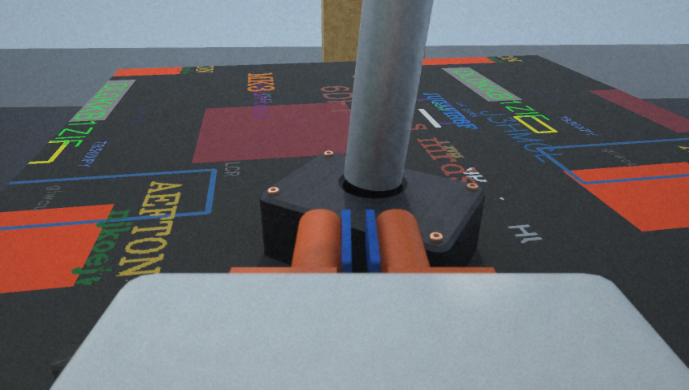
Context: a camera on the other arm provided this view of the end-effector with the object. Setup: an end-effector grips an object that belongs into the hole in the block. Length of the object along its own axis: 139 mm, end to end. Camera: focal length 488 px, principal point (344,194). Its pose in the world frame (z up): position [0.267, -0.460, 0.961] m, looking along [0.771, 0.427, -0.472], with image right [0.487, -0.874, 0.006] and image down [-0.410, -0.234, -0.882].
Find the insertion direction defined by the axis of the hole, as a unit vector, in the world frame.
[0.00, 0.00, -1.00]

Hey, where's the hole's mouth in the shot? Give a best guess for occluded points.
(372,181)

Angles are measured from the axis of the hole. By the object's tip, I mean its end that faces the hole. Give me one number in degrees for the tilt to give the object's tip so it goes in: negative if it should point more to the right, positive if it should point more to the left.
-5°

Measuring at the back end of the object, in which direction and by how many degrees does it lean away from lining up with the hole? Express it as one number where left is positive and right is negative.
-5°

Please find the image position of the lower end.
(372,176)

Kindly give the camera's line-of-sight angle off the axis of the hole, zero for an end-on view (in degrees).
63°

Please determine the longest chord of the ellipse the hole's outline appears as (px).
61 px

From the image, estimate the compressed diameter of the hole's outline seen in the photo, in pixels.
27 px

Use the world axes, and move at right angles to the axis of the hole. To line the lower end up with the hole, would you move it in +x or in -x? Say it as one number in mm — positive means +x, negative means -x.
0.0

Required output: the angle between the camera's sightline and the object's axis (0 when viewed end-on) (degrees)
63°

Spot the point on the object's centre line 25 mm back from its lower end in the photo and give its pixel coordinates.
(381,118)

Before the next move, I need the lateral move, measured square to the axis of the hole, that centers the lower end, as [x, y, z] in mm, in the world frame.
[0.0, 0.0, 0.0]

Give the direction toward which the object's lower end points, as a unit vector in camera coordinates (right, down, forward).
[-0.10, 0.86, 0.49]

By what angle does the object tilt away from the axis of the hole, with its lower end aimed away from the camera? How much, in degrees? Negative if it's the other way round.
+1

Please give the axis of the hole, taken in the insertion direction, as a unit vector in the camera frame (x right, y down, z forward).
[-0.01, 0.88, 0.47]

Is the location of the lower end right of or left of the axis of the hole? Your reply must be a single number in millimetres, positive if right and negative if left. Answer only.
0.0

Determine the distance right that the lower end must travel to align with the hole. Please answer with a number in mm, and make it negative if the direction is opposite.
0.0

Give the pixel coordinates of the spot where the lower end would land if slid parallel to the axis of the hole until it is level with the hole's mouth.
(372,182)
